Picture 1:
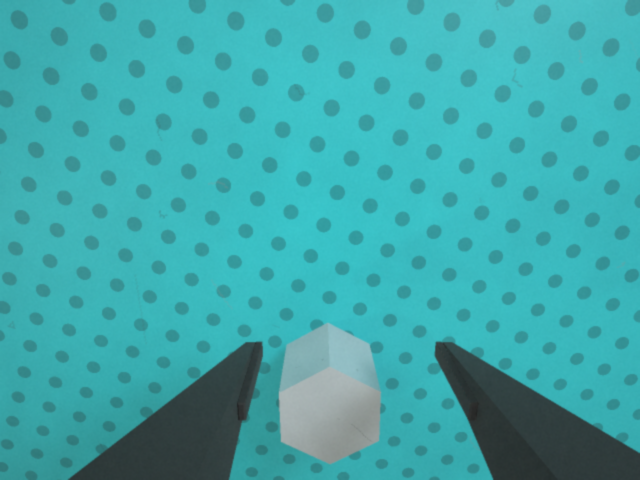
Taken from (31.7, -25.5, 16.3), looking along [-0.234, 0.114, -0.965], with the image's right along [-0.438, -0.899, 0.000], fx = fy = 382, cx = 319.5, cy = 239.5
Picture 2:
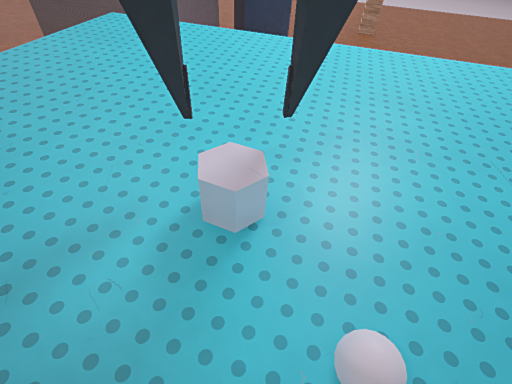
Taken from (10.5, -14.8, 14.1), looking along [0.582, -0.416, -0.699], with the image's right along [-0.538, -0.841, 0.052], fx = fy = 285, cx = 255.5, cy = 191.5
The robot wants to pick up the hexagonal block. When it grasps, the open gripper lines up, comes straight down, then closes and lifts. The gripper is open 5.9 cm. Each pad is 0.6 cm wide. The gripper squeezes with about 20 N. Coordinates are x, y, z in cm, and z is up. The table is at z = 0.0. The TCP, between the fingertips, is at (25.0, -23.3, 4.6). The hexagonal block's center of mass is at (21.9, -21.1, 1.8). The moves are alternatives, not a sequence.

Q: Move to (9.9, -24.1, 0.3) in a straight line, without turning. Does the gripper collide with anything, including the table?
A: Yes.

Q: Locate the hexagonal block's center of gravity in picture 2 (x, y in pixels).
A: (232, 186)

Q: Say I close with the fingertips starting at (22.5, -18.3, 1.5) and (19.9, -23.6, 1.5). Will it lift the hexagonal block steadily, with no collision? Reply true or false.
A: true

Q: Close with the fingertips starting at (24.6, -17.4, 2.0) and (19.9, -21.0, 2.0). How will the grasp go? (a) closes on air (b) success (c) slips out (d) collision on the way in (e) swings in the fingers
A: d

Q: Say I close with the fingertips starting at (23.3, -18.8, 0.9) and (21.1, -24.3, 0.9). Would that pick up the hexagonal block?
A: Yes.

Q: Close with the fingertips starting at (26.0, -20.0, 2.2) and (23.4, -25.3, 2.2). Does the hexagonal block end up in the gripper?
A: No

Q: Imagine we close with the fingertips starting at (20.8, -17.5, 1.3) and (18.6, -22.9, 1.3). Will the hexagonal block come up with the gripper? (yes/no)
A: no
